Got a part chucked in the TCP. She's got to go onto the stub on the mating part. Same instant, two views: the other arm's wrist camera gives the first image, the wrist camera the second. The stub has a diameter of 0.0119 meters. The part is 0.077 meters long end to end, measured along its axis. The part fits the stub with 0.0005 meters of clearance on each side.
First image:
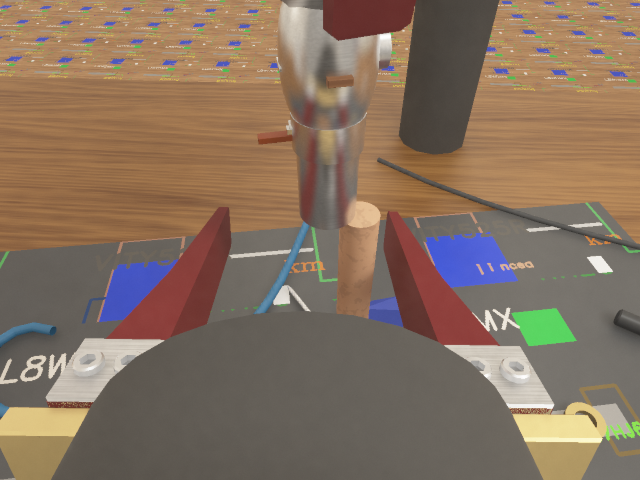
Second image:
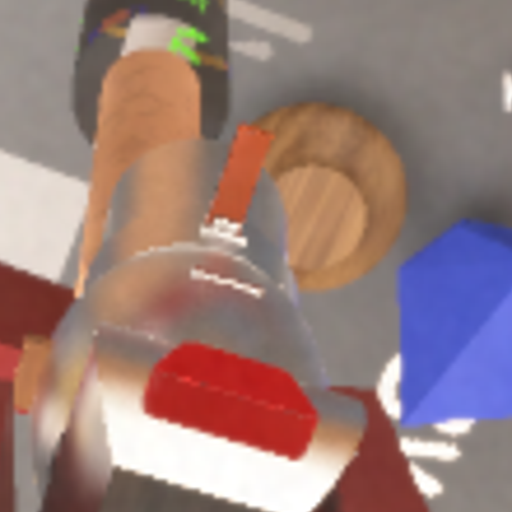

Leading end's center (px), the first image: (327,211)
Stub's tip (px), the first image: (360,214)
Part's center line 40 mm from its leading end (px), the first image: (328,81)
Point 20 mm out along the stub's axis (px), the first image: (364,156)
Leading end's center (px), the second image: (196,224)
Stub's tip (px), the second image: (139,304)
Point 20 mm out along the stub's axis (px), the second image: (134,387)
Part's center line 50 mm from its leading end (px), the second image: (180,440)
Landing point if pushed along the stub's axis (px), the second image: (196,223)
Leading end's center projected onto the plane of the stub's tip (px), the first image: (327,212)
